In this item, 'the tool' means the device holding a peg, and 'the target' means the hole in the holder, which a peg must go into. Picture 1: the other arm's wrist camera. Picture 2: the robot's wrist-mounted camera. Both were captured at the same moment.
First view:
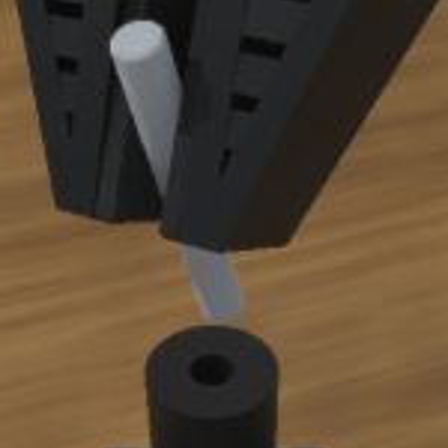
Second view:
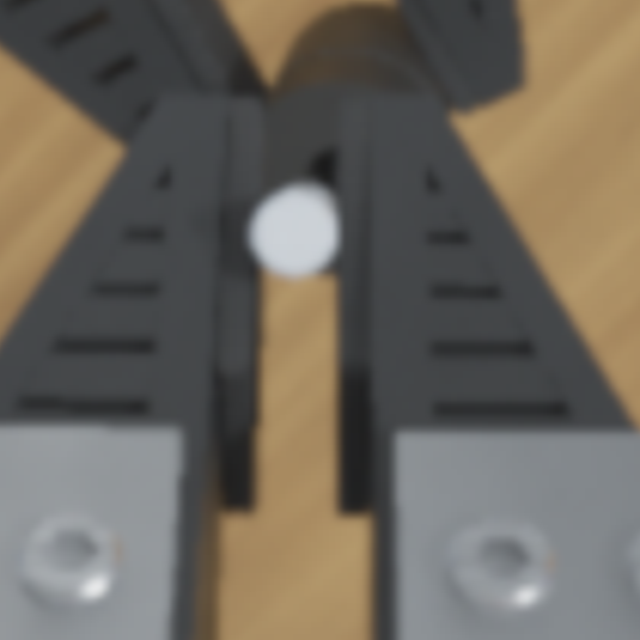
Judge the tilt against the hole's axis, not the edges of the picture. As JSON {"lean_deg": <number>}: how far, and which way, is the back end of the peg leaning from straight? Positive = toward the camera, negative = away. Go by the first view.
{"lean_deg": 11}

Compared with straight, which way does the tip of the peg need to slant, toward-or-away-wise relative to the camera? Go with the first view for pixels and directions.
Toward the camera

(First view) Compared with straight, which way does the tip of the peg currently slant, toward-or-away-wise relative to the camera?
Away from the camera

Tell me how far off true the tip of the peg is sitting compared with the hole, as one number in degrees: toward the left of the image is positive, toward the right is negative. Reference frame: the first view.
-11°

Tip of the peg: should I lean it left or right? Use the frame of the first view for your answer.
Left.

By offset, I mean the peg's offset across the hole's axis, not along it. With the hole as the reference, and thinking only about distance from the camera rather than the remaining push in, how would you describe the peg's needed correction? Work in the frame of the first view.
Further from the camera

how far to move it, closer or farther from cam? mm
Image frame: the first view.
farther, 0.7 mm

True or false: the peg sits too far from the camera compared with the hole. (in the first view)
False

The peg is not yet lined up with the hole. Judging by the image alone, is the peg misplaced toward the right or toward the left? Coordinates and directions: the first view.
Toward the right

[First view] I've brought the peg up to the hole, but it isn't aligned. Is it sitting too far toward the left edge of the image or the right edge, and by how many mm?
The right edge, 1.2 mm
